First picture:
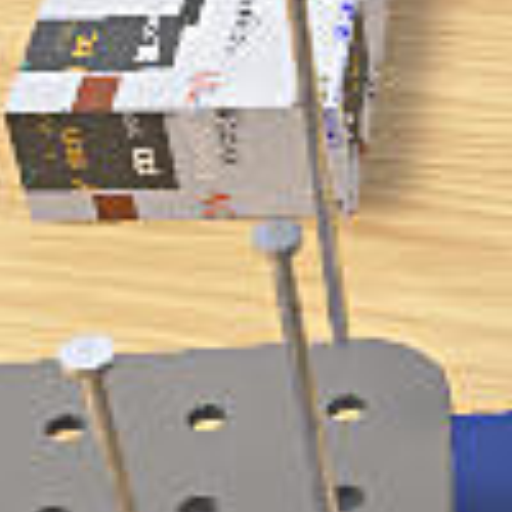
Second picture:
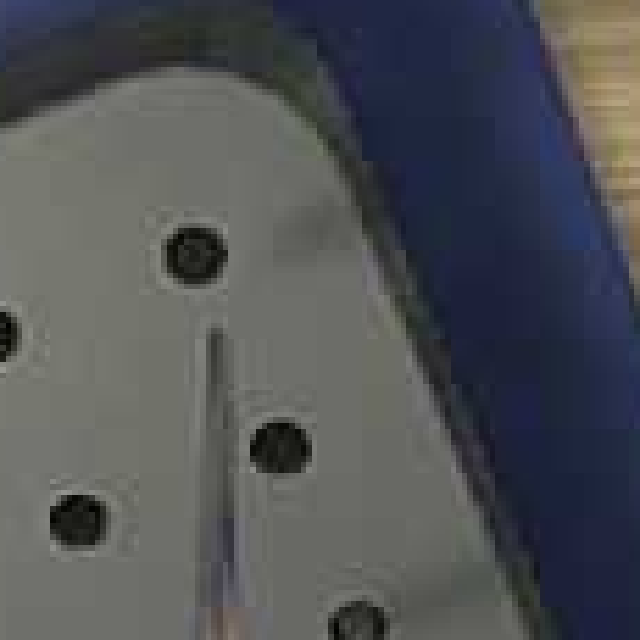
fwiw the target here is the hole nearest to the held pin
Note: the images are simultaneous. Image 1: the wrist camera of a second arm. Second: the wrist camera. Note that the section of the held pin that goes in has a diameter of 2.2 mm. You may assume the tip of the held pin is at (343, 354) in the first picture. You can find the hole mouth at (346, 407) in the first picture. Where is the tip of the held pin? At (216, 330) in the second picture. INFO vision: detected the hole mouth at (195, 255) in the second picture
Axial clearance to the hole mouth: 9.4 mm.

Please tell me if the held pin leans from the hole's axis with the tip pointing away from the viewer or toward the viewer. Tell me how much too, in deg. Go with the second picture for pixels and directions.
away, 0.2°
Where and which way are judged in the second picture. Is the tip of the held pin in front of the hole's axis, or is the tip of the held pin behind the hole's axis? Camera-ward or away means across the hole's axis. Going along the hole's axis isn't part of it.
behind
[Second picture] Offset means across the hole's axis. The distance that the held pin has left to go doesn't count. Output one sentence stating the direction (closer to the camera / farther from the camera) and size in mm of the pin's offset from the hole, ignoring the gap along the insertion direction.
The pin is 1.7 mm farther from the camera.
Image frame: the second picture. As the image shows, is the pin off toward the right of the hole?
Yes
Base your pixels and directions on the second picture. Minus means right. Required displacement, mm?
1.9 mm
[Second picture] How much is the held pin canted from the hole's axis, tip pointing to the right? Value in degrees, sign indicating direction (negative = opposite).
-1.5
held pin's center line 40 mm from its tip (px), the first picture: (300, 34)
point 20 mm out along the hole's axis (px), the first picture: (322, 263)
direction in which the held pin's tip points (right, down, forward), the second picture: [0.00, -0.42, 0.91]
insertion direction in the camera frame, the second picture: [0.03, -0.42, 0.91]
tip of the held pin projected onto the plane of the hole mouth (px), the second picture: (220, 281)
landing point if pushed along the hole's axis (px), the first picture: (354, 420)
